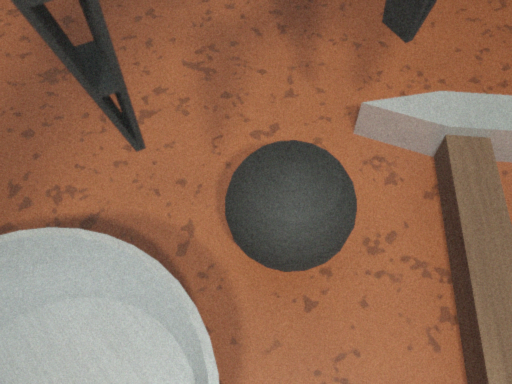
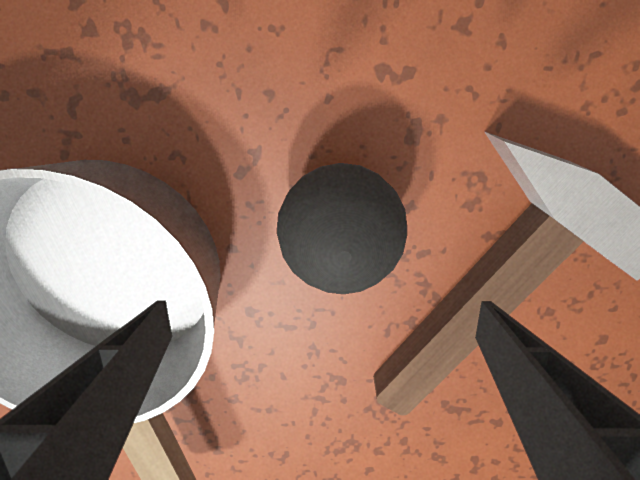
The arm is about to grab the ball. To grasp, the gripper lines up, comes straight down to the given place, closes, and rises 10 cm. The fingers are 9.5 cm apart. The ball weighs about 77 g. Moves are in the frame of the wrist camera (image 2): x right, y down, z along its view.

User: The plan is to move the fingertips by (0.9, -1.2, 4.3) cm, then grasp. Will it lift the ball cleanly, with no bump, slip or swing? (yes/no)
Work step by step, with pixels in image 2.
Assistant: Open fingertips: (228, 270) and (461, 270)
Their height above the table: 6.9 cm
Way in: clear.
Between the pads: nothing. They close 0.6 cm short of it.
Answer: no

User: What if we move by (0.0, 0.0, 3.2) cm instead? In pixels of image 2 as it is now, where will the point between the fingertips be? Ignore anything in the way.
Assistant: (322, 303)

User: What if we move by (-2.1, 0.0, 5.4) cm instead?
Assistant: (275, 296)
